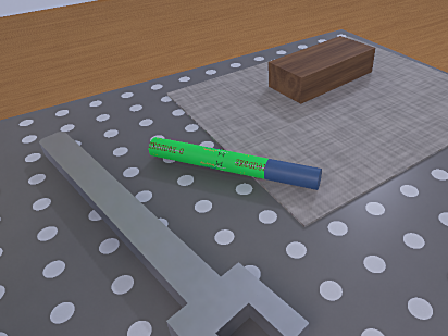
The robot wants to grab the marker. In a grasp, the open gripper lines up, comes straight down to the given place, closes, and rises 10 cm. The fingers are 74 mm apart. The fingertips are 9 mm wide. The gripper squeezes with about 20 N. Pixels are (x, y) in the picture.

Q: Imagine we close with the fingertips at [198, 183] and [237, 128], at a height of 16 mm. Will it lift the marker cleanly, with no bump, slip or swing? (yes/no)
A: no
